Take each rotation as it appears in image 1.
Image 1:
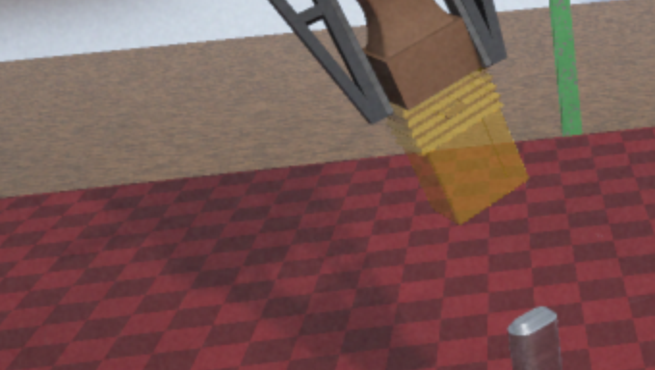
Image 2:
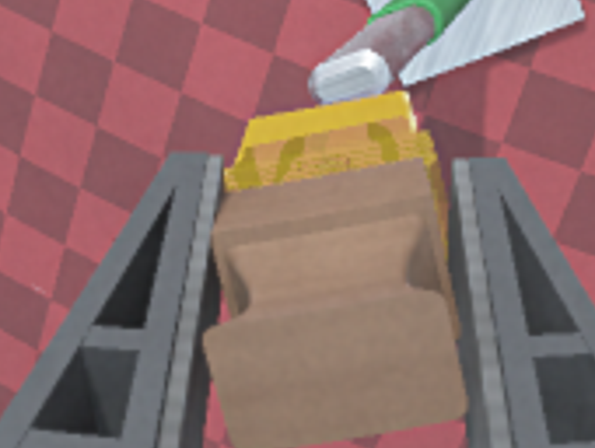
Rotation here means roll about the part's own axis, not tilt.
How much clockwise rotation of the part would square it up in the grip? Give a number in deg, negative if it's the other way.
12
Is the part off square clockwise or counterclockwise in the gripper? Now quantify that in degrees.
12° counterclockwise
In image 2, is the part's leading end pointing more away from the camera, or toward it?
Away
